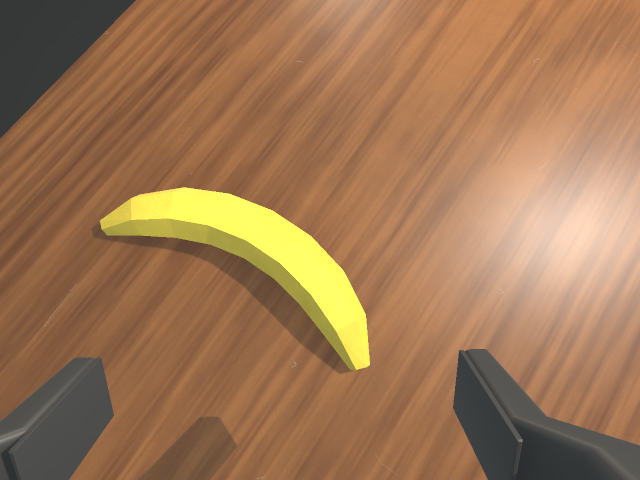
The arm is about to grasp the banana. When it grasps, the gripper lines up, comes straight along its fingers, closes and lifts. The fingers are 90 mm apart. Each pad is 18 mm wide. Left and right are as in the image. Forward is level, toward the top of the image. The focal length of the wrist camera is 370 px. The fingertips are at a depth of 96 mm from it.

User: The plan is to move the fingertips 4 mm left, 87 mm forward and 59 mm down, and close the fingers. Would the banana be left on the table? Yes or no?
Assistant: Yes

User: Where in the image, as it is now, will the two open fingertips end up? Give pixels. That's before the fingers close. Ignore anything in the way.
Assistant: (193, 167) and (386, 163)

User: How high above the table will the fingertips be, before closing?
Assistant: 34 mm

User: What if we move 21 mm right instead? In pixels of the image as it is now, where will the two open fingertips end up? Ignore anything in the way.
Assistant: (187, 386) and (534, 379)

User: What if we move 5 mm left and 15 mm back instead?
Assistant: (82, 452) and (442, 444)

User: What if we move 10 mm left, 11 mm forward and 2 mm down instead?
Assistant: (78, 343) and (411, 336)
